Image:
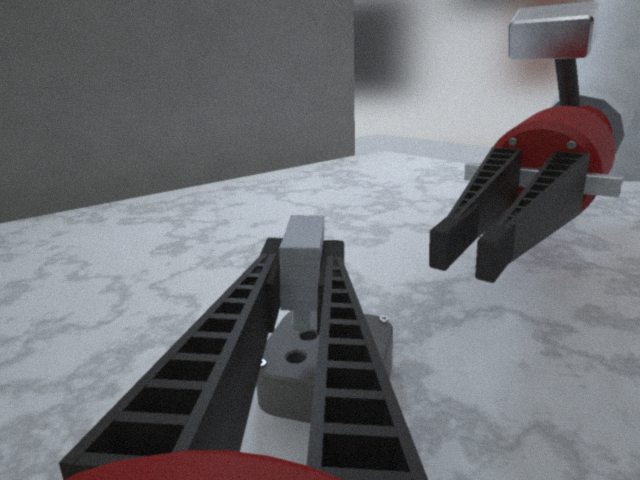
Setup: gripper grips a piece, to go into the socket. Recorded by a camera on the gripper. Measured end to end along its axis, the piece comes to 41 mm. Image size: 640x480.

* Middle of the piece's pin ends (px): (303, 316)
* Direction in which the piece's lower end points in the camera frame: [-0.02, 0.93, 0.38]
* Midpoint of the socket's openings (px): (302, 345)
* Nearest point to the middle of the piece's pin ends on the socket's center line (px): (300, 310)
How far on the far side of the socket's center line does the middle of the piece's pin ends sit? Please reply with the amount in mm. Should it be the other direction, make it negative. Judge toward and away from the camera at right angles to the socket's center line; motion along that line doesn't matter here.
-5.6
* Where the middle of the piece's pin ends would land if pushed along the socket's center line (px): (305, 352)
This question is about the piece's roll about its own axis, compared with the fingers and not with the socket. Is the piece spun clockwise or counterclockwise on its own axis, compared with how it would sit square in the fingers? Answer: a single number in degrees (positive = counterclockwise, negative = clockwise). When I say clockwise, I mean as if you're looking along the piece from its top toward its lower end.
0
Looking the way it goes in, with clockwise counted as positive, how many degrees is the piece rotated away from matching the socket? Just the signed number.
-14
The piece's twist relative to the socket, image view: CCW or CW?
CCW
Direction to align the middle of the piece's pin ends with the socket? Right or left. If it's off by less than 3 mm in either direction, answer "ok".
ok
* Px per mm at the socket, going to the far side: 1.3
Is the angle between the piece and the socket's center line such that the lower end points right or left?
Left
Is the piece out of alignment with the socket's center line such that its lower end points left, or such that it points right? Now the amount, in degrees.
Left, 3°
